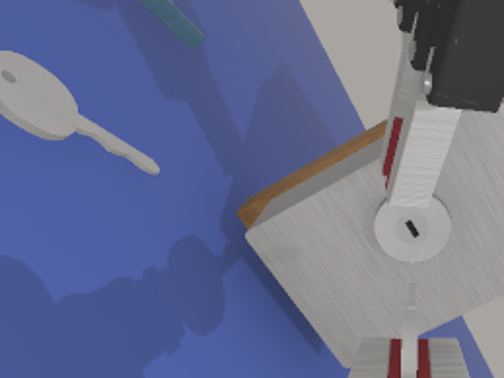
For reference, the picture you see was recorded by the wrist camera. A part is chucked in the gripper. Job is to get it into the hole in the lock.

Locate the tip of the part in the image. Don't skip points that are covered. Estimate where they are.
(412, 285)
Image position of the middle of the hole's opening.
(412, 228)
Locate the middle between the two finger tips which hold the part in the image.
(409, 365)
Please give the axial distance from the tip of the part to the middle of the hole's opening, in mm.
42.0 mm
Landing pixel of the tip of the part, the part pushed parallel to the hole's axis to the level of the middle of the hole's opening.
(412, 228)
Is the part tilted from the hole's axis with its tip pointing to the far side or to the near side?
Far side
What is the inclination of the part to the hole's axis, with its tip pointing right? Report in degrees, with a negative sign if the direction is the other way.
1
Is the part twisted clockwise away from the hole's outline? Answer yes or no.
Yes
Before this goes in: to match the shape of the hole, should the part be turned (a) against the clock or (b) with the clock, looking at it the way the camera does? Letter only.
a
